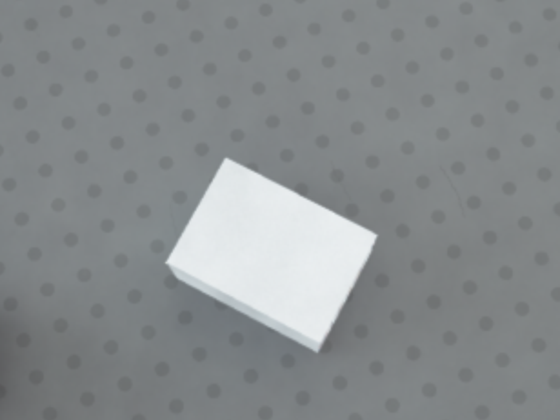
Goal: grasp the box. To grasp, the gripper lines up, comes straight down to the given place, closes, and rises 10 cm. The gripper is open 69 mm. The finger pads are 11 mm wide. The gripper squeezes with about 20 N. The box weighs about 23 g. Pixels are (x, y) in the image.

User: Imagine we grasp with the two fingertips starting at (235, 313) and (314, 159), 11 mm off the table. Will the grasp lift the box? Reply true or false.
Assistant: true
